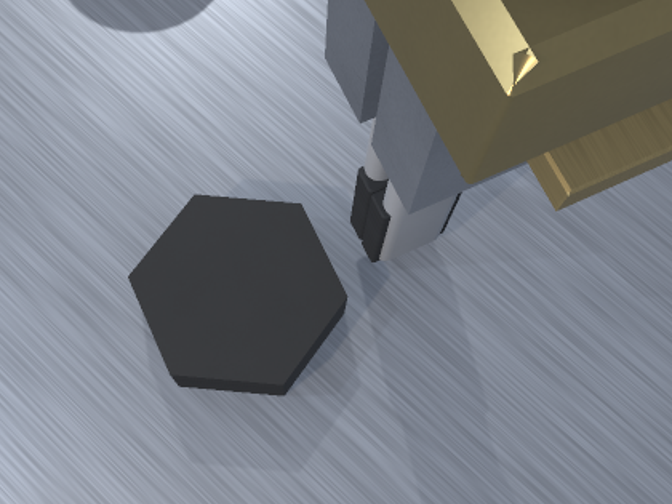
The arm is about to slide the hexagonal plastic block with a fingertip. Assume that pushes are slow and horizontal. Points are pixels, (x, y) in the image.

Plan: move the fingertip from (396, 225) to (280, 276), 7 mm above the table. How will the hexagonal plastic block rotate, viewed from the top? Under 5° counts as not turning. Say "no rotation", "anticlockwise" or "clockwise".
no rotation
